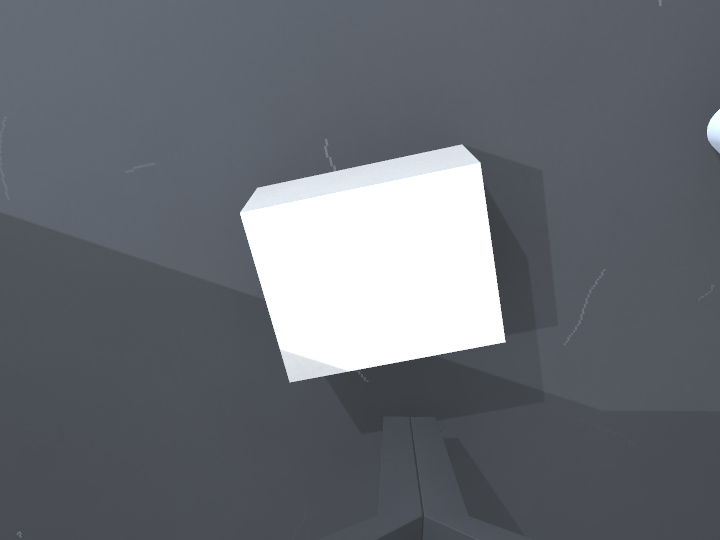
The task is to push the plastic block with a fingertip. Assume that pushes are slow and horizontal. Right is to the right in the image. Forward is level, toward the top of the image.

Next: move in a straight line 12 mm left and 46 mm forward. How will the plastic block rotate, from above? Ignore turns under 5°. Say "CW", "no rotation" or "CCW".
CW

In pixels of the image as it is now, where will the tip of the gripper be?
[349, 245]

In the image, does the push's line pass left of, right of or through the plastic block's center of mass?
Left of it
